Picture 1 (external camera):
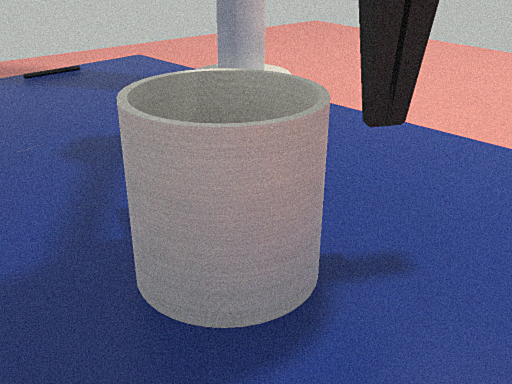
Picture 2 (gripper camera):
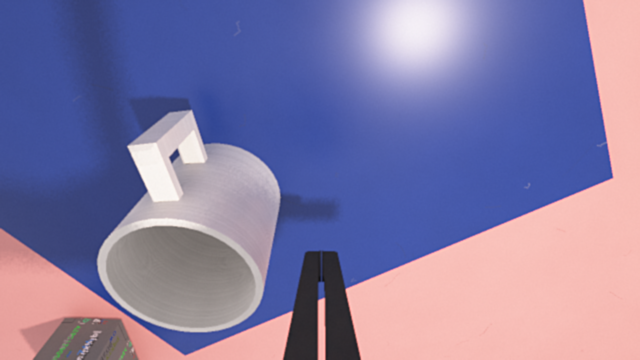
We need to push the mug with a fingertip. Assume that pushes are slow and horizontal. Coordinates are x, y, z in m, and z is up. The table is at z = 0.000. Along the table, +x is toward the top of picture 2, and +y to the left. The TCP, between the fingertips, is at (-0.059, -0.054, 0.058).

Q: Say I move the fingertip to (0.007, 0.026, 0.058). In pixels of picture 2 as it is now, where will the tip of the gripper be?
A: (127, 135)

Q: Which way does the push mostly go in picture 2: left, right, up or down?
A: left

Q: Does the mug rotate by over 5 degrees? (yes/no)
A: yes
